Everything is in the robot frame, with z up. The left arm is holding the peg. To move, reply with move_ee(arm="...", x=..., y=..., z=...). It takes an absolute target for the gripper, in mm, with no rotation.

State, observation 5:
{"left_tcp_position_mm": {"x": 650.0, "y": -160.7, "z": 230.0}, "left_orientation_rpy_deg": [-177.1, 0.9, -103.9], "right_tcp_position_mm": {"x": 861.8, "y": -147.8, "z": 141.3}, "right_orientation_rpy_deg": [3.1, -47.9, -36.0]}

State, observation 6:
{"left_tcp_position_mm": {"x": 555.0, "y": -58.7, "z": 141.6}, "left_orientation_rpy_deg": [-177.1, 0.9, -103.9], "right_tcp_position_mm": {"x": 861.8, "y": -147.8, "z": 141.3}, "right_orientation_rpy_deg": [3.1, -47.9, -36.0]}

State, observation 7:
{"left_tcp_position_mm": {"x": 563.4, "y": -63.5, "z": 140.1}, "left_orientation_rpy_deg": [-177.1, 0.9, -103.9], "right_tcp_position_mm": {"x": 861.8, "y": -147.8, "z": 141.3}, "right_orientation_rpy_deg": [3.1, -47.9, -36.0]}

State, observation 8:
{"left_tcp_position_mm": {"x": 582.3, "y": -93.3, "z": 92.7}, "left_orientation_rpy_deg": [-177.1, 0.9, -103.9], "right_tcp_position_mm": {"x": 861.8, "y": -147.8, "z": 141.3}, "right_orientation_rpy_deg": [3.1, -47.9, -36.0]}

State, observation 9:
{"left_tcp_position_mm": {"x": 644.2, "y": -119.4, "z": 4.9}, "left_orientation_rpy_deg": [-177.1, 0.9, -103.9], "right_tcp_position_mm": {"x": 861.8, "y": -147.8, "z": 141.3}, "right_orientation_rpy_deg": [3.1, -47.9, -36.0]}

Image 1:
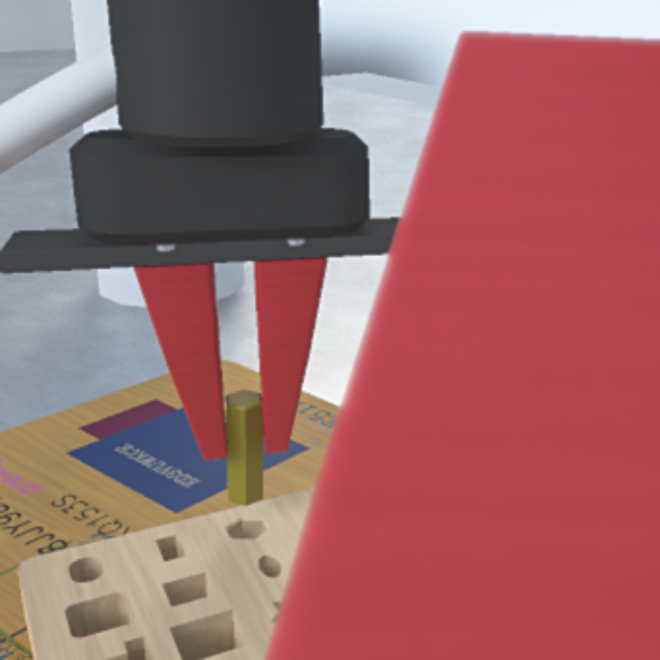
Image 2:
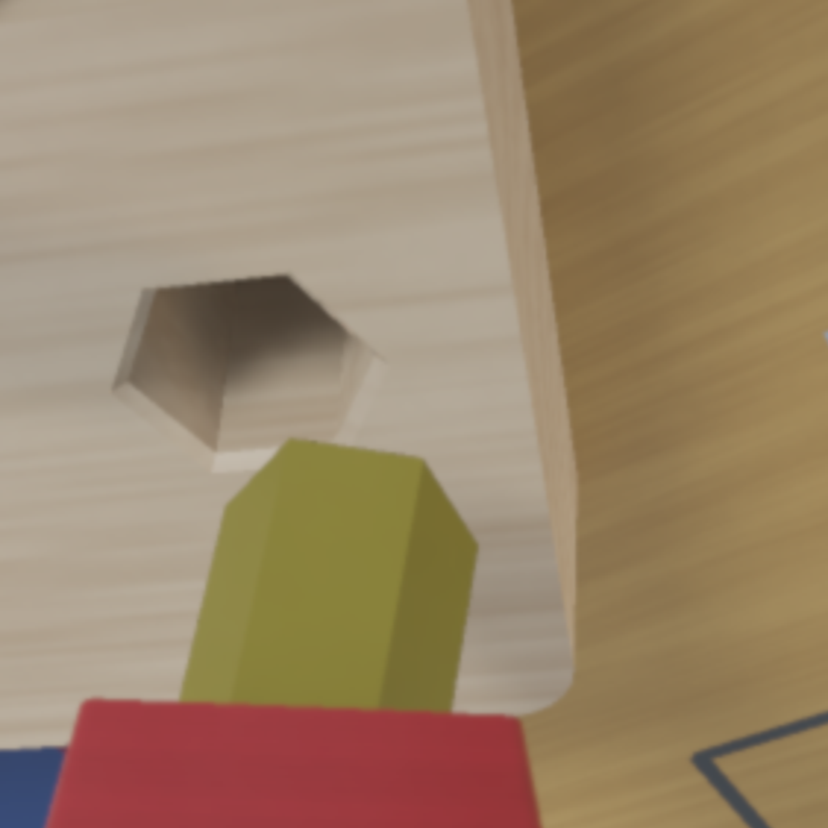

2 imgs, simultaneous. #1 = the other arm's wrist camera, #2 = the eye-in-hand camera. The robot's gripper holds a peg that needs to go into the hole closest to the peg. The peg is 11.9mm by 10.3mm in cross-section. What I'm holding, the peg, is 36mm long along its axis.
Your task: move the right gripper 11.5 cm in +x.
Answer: move_ee(arm="right", x=976.8, y=-147.8, z=141.3)
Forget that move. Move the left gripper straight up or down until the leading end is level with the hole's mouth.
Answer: move_ee(arm="left", x=644.2, y=-119.4, z=-3.2)
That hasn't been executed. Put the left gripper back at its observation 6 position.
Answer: move_ee(arm="left", x=555.0, y=-58.7, z=141.6)
